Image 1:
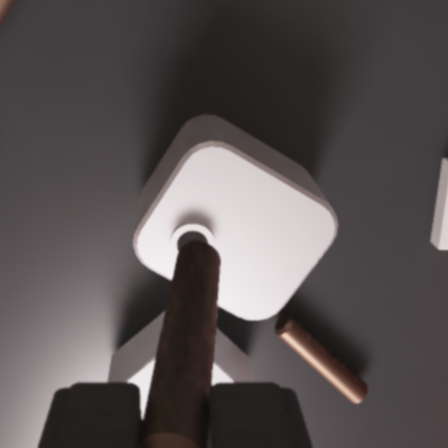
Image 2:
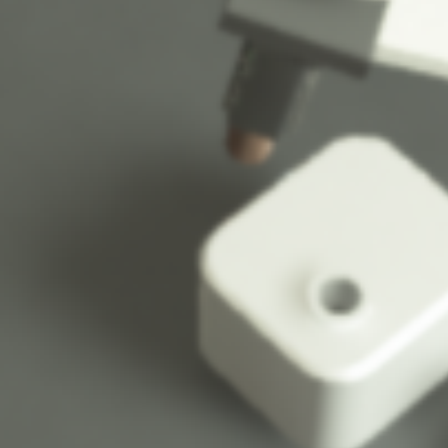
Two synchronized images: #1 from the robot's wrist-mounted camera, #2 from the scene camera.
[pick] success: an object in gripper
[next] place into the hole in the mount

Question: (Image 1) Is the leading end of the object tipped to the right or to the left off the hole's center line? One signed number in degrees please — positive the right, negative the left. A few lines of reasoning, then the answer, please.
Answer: Leading end at (199, 256)
30 mm back along its center line: (182, 375)
If it were straight, that would be at (208, 360)
The difference has a component of 26.9 px to the left
At about 6.88 px/mm, that's 26.9 / 6.88 = 3.9 mm
Its back end leans asin(3.9 / 30) = 7° that way, so its leading end points to the right
Answer: +7

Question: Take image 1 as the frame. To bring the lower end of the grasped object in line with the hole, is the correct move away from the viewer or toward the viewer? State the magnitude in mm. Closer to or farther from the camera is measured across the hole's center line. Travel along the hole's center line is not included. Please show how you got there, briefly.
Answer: Image 1: leading end at (199, 256), hole at (192, 245)
Image 2: leading end at (247, 145), hole at (339, 295)
Let g be the gap along the axis, d the offset away from image 1's camera, and s the offset to the right in image 1
s ≈ 1.4 mm
In image 1 it looks 2.3 mm out along the axis: 0.47 g + 0.88 d - 0.01 s = 2.3
In image 2 it looks 26.0 mm out along the axis: 0.54 g - 0.07 d + 0.84 s = 26.0
Solving: g = 43.3 mm, d = -20.5 mm
Answer: 20.5 mm away

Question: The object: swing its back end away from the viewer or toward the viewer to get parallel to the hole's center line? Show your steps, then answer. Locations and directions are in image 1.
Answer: If it were straight, the object would be seen about 29° from end-on
It's seen about 35° from end-on
Its back end leans 35 - 29 = 6° away from the viewer, so its leading end points toward the viewer
Answer: Toward
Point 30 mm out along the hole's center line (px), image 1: (196, 307)
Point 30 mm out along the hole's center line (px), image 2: (348, 210)
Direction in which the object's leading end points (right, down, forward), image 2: [-0.04, 0.48, 0.88]
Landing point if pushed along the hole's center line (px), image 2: (240, 271)
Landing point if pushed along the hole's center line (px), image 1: (192, 177)

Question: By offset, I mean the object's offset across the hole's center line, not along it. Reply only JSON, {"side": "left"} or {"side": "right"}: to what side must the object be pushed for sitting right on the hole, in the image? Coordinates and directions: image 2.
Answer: {"side": "right"}

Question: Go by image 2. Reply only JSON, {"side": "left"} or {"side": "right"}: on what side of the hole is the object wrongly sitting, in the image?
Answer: {"side": "left"}
